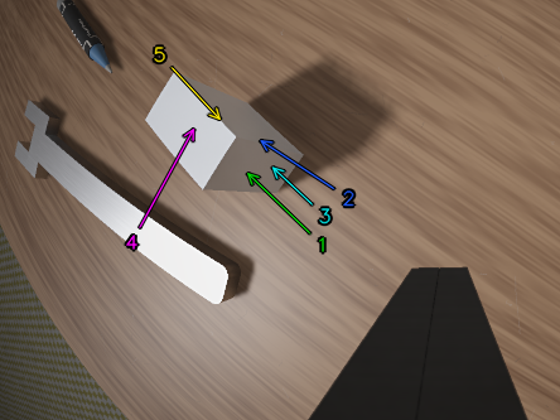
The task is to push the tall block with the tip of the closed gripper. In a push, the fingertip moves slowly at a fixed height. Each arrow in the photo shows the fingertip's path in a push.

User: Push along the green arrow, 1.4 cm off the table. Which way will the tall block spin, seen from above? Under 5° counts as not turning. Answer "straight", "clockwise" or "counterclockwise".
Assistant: clockwise
